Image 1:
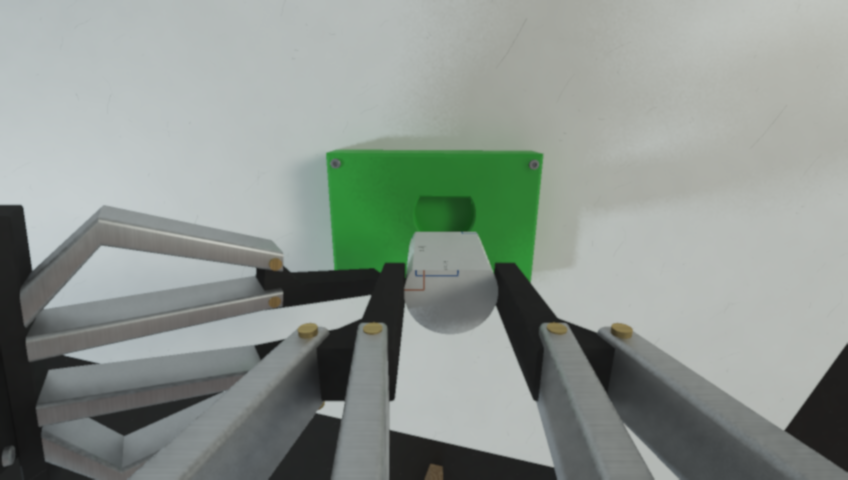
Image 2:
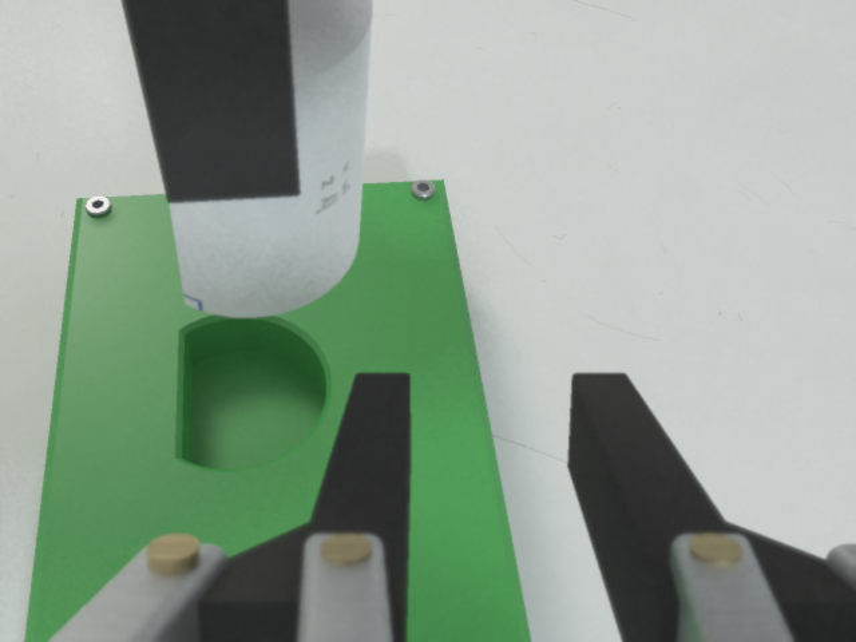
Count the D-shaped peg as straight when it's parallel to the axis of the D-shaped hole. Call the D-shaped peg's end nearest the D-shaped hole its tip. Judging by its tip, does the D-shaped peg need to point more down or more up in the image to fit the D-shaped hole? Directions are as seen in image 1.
down
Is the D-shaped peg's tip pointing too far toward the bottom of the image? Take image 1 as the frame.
No
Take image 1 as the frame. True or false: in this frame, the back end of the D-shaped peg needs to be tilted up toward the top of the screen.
True
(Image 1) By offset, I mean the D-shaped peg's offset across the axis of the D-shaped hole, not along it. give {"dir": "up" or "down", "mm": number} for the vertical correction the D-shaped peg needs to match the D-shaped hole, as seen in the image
{"dir": "up", "mm": 6.3}
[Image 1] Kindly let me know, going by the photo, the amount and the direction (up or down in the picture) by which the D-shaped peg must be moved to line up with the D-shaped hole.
Up, 6.3 mm
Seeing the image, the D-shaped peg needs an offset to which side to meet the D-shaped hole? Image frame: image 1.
The right
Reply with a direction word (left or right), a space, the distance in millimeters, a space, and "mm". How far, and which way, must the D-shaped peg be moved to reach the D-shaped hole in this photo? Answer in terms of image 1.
right 1.7 mm
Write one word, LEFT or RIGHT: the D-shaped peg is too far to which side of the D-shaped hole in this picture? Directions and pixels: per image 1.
LEFT
